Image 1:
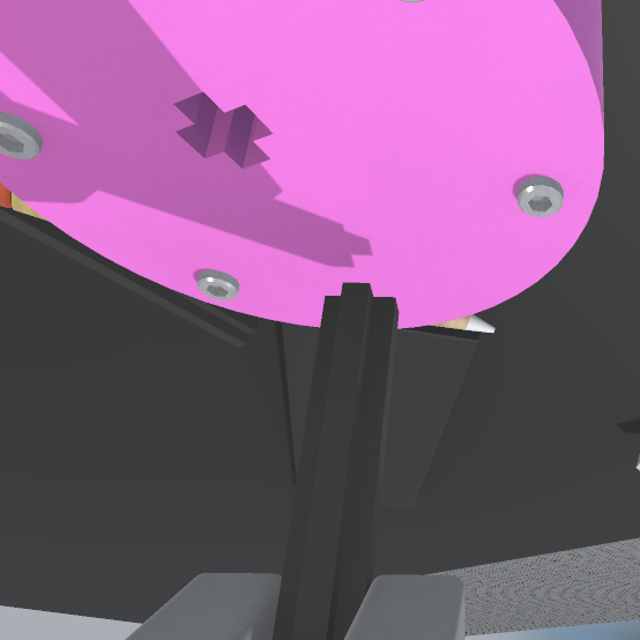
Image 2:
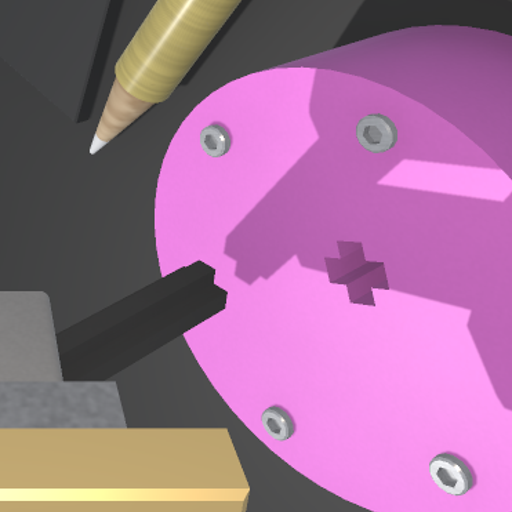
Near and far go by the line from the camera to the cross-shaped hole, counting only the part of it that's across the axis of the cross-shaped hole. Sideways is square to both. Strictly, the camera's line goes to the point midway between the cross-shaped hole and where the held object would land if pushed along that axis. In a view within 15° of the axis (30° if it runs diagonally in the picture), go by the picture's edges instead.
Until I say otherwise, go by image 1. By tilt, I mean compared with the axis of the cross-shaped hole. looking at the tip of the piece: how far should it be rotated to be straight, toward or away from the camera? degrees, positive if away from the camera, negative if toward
-3°
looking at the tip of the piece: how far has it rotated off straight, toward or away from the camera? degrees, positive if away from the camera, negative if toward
+3°
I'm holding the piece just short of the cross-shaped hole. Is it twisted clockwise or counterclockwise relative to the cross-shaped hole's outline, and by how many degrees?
Clockwise, 25 degrees.
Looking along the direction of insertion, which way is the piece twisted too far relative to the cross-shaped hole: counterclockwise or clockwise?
clockwise
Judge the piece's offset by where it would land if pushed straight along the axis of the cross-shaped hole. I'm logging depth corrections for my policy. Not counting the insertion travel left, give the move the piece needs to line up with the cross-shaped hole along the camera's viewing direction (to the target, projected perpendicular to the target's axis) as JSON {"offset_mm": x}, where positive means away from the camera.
{"offset_mm": -16.7}
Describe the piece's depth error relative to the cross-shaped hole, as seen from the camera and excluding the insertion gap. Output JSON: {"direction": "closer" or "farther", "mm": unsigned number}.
{"direction": "farther", "mm": 16.7}
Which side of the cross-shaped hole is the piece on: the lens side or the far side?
the far side
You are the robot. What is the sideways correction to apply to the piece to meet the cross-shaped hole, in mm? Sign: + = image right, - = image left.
-20.5 mm
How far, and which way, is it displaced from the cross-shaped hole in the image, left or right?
20.5 mm right
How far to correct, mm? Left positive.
20.5 mm
